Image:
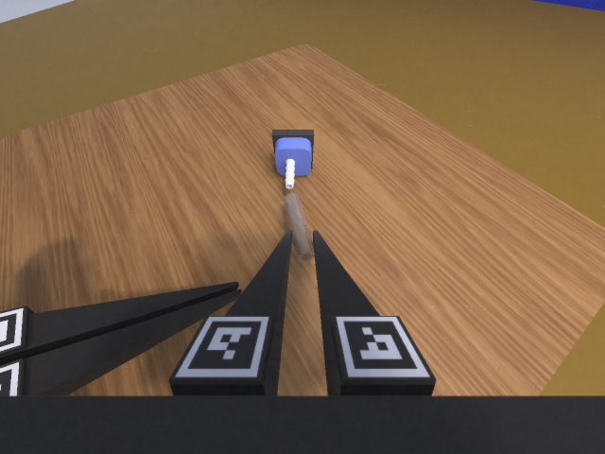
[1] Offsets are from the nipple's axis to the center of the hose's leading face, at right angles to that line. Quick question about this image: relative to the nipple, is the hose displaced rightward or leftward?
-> It's displaced rightward.
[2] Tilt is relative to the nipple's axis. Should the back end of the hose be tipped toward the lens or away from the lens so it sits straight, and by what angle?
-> Away from the lens, 8°
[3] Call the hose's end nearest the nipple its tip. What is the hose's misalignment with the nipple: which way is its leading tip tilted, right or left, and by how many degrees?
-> Left, 12 degrees
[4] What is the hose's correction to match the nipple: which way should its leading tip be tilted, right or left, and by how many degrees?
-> Right, 12 degrees
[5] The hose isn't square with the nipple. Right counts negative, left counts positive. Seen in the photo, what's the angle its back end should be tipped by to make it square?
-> 12°
